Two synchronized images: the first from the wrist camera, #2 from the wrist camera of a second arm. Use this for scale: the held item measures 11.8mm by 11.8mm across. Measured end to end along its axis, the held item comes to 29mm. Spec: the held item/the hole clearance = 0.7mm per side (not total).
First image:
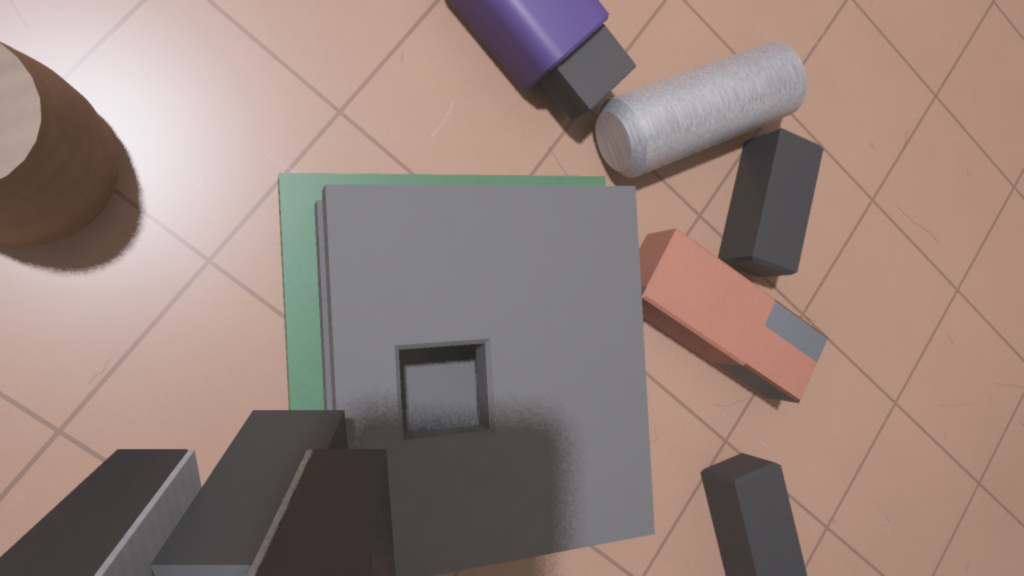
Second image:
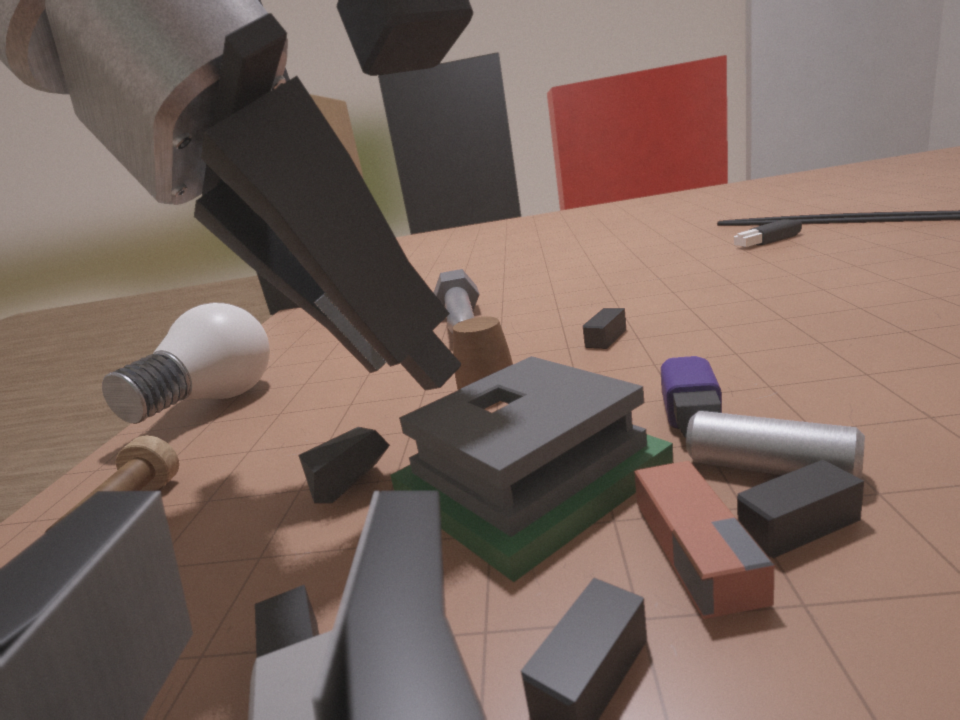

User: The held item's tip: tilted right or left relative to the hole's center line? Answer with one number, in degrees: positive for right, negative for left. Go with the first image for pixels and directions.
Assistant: 18.2
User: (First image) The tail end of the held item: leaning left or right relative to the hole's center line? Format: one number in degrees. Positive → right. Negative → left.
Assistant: -18.2
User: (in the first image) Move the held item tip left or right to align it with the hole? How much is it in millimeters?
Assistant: 20.2 mm right
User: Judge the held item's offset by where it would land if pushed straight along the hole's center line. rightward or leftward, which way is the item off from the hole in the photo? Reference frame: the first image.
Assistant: leftward
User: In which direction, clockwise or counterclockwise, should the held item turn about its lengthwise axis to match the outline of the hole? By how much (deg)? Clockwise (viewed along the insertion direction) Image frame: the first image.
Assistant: 0.8° clockwise
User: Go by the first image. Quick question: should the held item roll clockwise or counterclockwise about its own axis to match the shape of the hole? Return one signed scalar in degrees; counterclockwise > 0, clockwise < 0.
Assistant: -0.8
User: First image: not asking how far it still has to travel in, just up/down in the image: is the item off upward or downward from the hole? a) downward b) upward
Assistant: a
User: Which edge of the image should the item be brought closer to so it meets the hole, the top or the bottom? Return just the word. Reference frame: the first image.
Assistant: top
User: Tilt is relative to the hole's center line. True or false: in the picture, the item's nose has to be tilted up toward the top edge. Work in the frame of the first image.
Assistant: False
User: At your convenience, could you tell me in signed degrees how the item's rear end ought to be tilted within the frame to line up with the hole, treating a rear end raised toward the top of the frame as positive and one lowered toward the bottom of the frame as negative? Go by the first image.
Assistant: +22.7°
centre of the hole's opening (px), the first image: (446, 391)
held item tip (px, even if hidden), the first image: (305, 445)
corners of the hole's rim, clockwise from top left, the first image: (399, 349), (486, 343), (491, 430), (404, 441)
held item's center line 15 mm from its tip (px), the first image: (268, 520)
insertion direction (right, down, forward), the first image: [-0.34, 0.03, 0.94]
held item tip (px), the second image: (444, 378)
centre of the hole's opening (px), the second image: (495, 397)
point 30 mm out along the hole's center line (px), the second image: (479, 307)
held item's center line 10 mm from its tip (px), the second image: (424, 356)
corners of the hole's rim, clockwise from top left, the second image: (466, 400), (497, 385), (524, 394), (492, 411)
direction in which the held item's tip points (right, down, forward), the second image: [0.63, 0.74, 0.24]
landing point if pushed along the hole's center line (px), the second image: (446, 388)
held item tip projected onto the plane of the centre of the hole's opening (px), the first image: (303, 440)
